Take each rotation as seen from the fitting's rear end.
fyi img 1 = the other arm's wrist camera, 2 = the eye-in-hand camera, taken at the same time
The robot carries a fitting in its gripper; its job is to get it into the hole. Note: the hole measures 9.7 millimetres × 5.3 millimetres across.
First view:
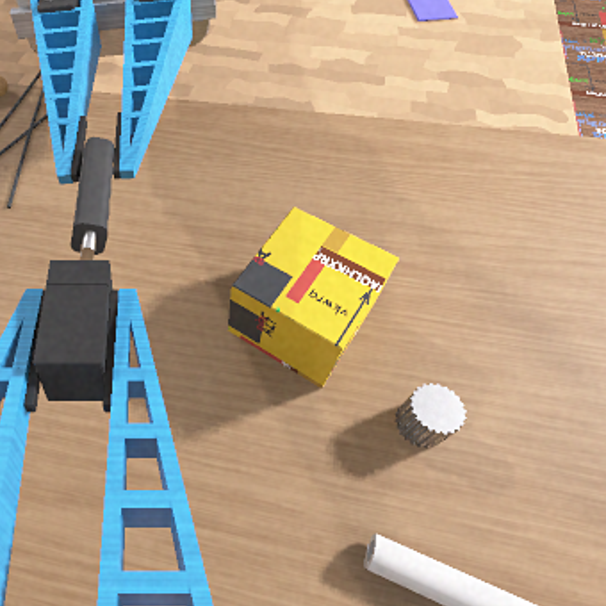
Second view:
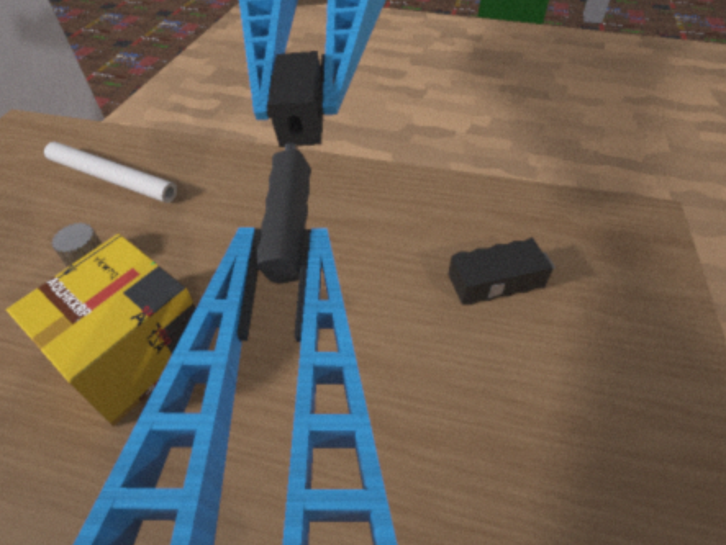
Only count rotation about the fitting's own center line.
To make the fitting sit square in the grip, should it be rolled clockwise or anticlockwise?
clockwise
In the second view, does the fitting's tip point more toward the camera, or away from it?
away
